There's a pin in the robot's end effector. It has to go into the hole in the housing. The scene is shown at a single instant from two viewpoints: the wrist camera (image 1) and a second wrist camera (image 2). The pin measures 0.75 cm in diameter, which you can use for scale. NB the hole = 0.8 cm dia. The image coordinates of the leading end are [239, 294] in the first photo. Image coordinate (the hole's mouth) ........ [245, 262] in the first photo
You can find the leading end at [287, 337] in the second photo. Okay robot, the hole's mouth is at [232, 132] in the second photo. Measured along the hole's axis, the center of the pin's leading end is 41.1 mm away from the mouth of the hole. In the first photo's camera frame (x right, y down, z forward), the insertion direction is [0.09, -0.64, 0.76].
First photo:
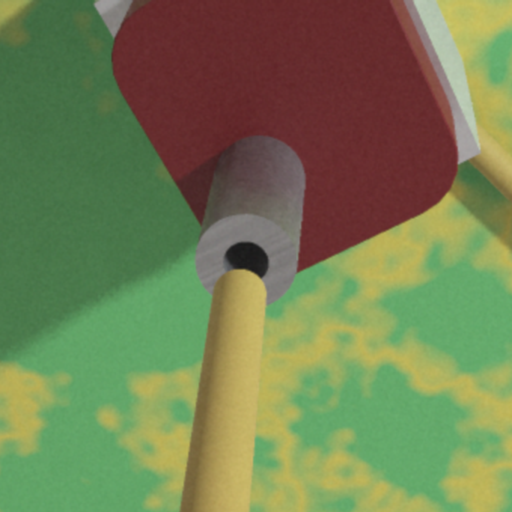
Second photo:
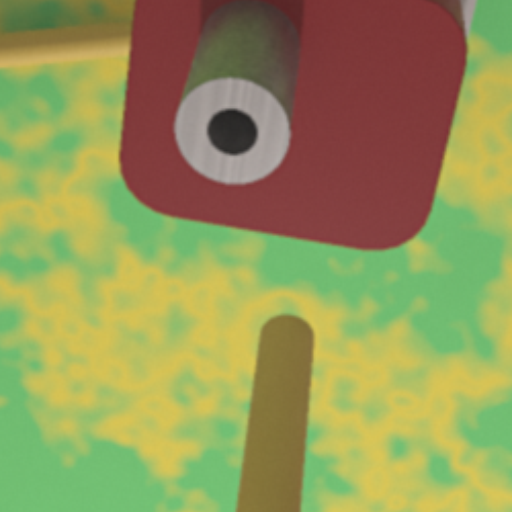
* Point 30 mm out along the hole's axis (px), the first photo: [231, 350]
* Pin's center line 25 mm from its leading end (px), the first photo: [228, 386]
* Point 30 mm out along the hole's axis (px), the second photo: [213, 223]
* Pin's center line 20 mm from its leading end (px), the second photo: [277, 427]
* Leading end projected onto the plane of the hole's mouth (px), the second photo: [301, 199]
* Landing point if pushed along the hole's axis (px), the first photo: [259, 176]
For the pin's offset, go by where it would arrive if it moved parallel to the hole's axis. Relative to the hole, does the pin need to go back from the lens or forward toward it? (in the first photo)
Back from the lens, 16 mm.
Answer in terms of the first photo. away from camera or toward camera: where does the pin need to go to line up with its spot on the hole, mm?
away from camera, 16 mm
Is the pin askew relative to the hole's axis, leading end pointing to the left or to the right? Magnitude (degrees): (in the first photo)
1° left
